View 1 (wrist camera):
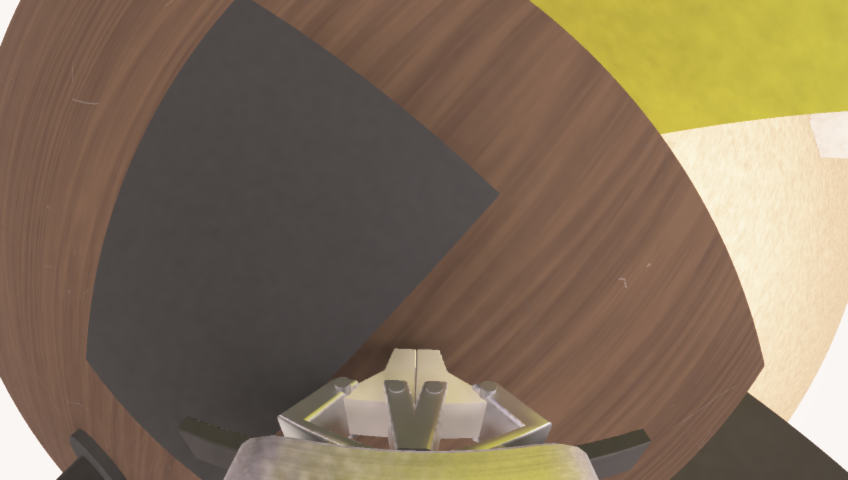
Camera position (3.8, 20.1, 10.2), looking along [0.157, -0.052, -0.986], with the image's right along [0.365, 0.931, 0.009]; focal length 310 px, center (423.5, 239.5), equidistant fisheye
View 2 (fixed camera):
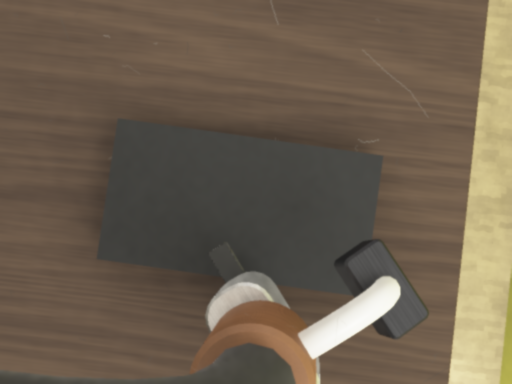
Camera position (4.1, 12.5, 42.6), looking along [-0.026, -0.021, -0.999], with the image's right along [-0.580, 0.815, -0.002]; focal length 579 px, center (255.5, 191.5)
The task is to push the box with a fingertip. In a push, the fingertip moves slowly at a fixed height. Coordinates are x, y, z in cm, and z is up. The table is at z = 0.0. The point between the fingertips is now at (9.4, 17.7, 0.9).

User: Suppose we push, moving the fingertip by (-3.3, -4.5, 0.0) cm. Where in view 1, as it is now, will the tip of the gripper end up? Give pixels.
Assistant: (267, 323)

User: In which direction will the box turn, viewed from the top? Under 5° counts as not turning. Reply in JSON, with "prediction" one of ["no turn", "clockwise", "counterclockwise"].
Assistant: {"prediction": "no turn"}
